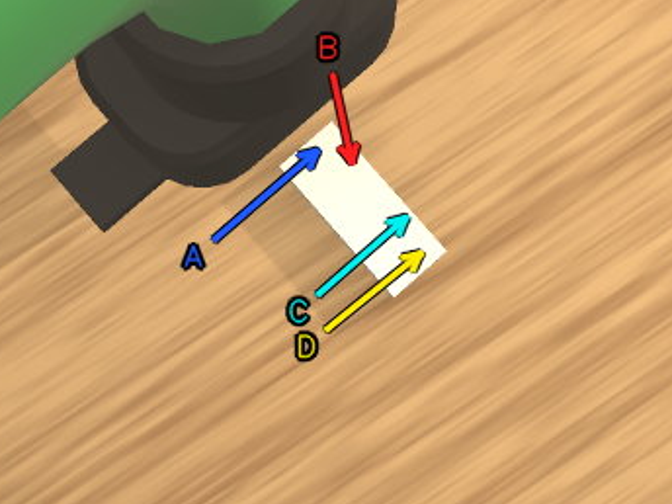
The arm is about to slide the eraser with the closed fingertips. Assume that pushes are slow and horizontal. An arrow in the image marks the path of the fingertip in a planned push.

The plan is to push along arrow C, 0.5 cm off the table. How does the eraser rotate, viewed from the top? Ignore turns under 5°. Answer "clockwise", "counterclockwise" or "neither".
counterclockwise
